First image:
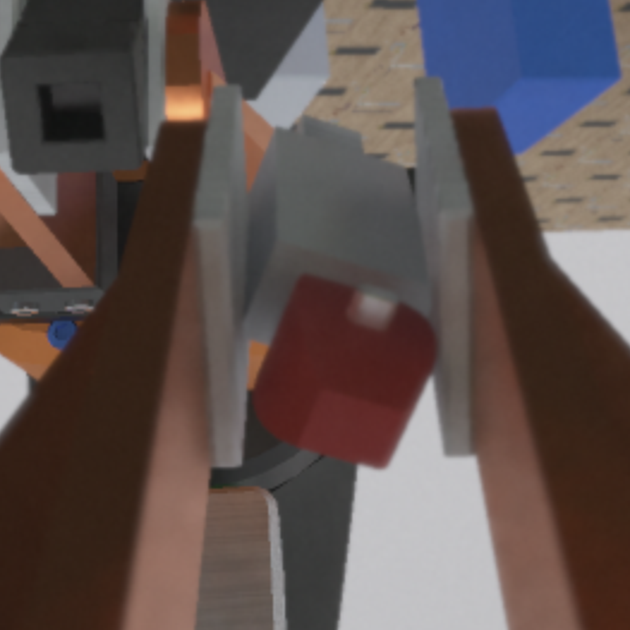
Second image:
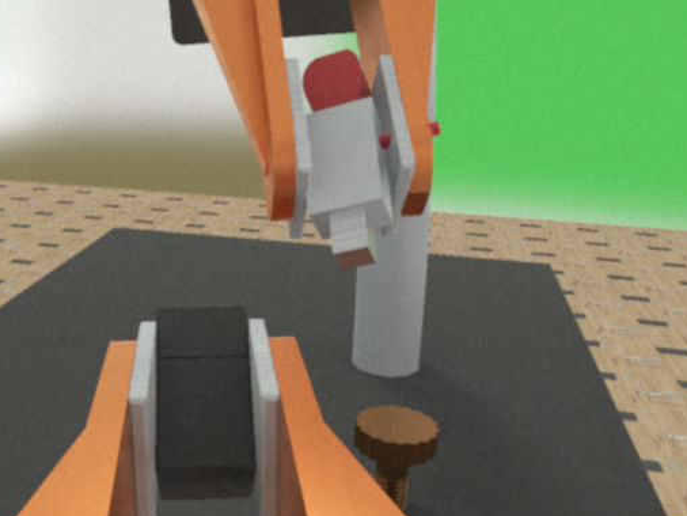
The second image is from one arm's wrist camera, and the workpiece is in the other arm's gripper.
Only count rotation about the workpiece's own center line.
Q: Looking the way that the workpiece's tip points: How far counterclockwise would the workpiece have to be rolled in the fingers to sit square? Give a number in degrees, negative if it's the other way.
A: +23

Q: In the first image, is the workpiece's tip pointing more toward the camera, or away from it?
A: away
